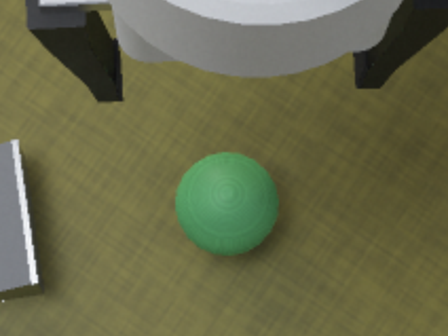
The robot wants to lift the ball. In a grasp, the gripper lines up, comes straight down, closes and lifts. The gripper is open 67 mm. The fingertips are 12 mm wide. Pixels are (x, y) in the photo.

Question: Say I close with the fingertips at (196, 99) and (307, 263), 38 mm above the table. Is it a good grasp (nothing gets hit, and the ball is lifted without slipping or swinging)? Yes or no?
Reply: No
